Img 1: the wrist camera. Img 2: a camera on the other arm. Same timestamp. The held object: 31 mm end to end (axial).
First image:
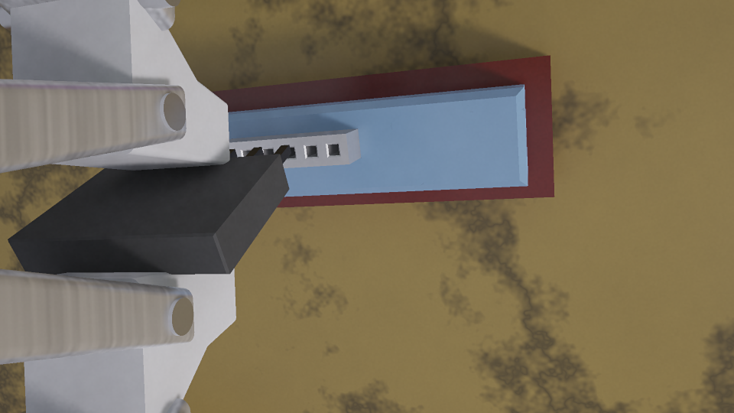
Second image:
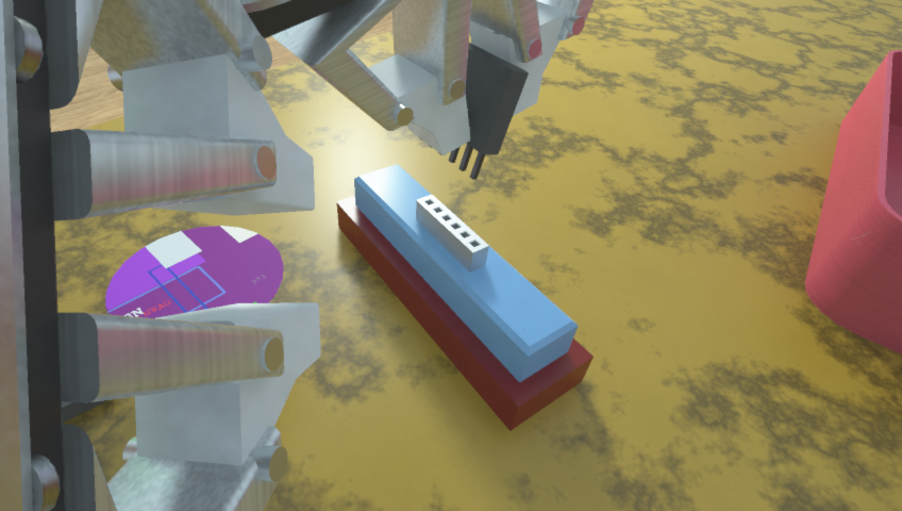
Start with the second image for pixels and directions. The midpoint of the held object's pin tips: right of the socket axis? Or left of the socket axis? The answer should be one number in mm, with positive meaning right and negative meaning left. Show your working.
Leading end at x=446, y=157, socket at x=451, y=221
Gap along the axis ≈ 25.3 mm
Pushed straight in, it lands at x=440, y=224
Its miss has a component of 10.6 px left
Scale that way ≈ 3.01 px/mm
Offset = 10.6 / 3.01 = 3.5 mm
Final answer: -3.5
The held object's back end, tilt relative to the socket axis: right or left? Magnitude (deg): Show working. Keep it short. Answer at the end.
Leading end at x=446, y=157
30 mm back along its center line: x=479, y=55
If it were straight, that would be at x=456, y=56
The difference has a component of 23.2 px right
At about 3.82 px/mm, that's 23.2 / 3.82 = 6.1 mm
Its back end leans asin(6.1 / 30) = 12° that way, so its leading end points left
Final answer: Right, 12°
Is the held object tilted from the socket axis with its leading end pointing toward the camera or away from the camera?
Toward
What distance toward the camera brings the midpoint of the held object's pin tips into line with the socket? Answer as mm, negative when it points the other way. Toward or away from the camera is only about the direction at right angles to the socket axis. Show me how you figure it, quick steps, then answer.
The second image: leading end at x=446, y=157, socket at x=451, y=221
The first image: leading end at x=219, y=154, socket at x=278, y=153
Let g be the gap along the axis, d the offset away from the second image's camera, and s the offset to the right in the second image
s ≈ -3.5 mm
In the second image it looks 18.6 mm out along the axis: 0.78 g + 0.62 d + 0.01 s = 18.6
In the first image it looks 9.6 mm out along the axis: 0.44 g - 0.51 d + 0.73 s = 9.6
Solving: g = 25.4 mm, d = -1.9 mm
Final answer: -1.9
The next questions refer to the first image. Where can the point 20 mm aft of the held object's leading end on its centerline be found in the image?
x=159, y=212
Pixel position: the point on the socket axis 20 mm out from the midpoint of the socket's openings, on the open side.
x=233, y=170
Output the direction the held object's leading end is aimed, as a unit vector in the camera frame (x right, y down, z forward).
[0.22, -0.50, 0.84]
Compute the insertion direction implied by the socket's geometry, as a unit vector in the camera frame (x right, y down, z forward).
[0.27, -0.25, 0.93]
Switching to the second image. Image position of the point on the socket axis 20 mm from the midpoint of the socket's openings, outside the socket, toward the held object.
x=456, y=170
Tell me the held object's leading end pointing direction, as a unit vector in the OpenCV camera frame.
[-0.28, 0.82, 0.51]
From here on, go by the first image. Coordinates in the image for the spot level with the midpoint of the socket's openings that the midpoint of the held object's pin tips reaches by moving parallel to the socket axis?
x=279, y=135
